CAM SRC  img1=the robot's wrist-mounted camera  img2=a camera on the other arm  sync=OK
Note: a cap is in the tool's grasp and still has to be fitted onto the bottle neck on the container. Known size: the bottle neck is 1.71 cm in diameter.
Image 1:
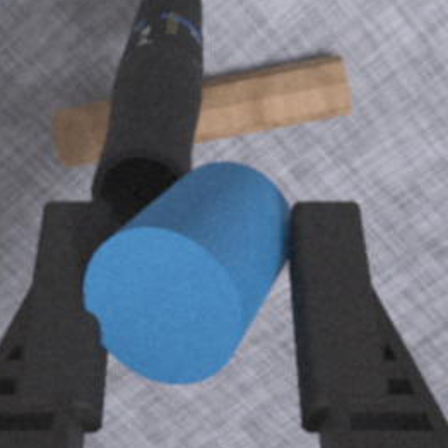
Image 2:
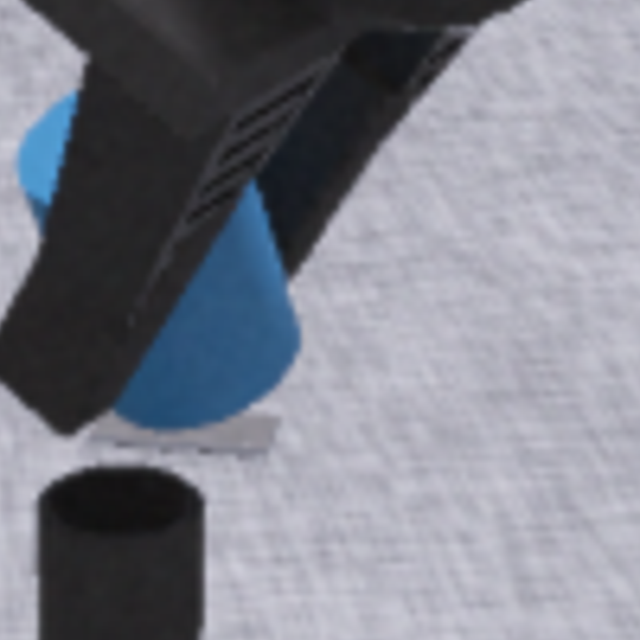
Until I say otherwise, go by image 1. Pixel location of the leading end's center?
(230,224)
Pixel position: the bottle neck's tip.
(140,194)
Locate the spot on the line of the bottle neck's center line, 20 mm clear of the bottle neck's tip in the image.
(130,259)
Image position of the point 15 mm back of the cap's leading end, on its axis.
(197,263)
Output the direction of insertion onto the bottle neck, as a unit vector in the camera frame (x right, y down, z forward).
[0.00, -0.37, 0.93]
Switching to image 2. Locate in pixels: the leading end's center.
(200,361)
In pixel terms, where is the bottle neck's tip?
(120,501)
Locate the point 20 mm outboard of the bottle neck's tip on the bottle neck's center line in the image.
(119,315)
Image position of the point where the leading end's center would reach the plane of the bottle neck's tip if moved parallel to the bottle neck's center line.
(199,444)
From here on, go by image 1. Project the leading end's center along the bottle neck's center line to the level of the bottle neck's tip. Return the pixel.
(228,197)
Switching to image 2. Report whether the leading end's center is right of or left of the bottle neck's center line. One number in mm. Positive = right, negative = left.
+8.1
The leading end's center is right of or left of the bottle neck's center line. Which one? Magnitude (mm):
8.1 mm right
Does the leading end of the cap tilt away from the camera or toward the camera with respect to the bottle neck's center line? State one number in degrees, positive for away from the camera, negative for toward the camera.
+13.8
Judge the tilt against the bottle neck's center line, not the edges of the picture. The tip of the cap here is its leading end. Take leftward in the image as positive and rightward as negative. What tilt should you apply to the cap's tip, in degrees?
16.4°
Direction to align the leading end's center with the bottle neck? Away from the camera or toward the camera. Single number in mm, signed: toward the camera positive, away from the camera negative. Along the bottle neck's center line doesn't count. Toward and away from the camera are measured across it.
+12.5
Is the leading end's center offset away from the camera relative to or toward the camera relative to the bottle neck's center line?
Away
